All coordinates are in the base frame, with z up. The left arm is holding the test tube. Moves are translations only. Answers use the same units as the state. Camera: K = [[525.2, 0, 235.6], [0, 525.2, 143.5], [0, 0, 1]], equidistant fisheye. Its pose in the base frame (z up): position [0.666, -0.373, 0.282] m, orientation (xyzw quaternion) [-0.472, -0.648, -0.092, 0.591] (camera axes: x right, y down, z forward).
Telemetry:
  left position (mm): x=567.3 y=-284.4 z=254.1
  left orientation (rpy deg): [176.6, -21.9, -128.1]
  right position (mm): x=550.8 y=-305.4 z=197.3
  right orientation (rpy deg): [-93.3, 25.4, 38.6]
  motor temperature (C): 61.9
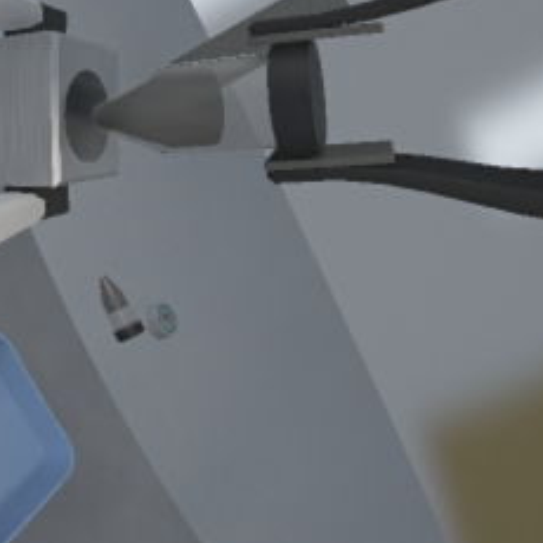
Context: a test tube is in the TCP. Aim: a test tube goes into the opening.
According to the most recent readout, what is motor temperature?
61.9 C
